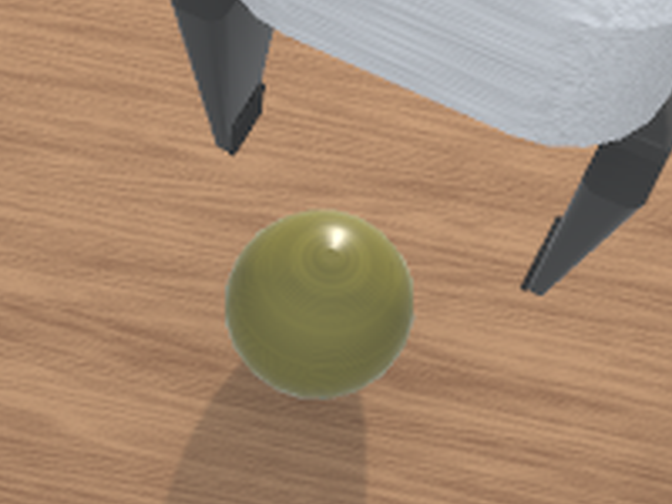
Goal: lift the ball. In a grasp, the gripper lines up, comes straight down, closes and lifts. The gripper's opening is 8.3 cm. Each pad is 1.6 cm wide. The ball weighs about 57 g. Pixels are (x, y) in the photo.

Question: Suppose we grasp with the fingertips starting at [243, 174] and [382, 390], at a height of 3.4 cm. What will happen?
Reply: It's held firmly, and lifts cleanly.
